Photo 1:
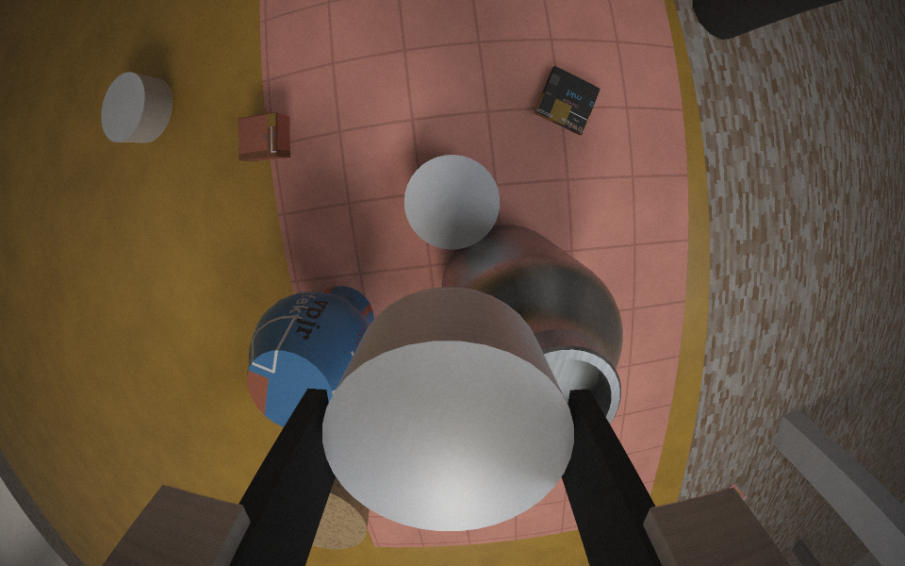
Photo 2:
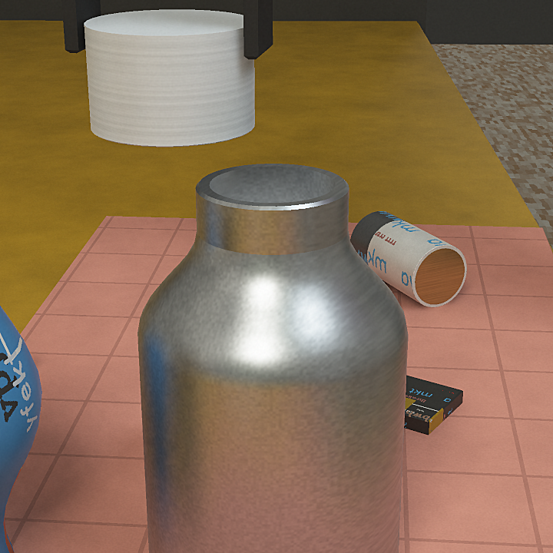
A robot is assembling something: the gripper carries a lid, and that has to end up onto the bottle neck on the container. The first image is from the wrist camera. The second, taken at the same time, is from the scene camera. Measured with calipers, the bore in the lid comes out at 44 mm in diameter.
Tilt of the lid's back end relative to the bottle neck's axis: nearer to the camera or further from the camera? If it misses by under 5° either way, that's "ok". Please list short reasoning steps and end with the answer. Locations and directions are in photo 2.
If it were straight, the lid would be seen about 76° from end-on
It's seen about 76° from end-on
Its back end leans 76 - 76 = 0°
Answer: ok
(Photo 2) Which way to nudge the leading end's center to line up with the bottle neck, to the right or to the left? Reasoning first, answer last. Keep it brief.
Leading end at (173, 126), bottle neck at (272, 183)
Gap along the axis ≈ 10.5 mm
Pushed straight on, it lands at (174, 159)
Its miss has a component of 97.1 px to the left
Scale that way ≈ 3.42 px/mm
Offset = 97.1 / 3.42 = 28.4 mm
Answer: Right
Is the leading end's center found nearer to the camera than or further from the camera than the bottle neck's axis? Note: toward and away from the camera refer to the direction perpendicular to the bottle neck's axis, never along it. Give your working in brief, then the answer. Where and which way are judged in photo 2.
Photo 2: leading end at (173, 126), bottle neck at (272, 183)
Photo 1: leading end at (449, 376), bottle neck at (558, 408)
Let g be the gap along the axis, d the offset away from photo 2's camera, and s the offset to the right in photo 2
s ≈ -28.4 mm
In photo 2 it looks 17.3 mm out along the axis: 0.96 g + 0.29 d + 0.01 s = 17.3
In photo 1 it looks -18.4 mm out along the axis: 0.62 g - 0.77 d + 0.15 s = -18.4
Solving: g = 10.3 mm, d = 26.6 mm
Answer: Further
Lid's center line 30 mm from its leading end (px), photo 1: (447, 452)
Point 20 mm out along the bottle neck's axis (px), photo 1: (575, 449)
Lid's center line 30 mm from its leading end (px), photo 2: (169, 24)
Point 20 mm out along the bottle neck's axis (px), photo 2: (272, 113)
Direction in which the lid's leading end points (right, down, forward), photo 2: [0.00, 0.93, 0.37]
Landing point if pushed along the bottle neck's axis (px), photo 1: (449, 358)
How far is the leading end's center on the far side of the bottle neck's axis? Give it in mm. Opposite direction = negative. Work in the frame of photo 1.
-26.9
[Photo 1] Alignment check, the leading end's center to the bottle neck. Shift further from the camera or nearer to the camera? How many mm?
Further, 26.9 mm
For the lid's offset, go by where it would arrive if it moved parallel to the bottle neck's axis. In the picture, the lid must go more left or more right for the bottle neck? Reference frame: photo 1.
More right
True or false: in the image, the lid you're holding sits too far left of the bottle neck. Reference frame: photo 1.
True
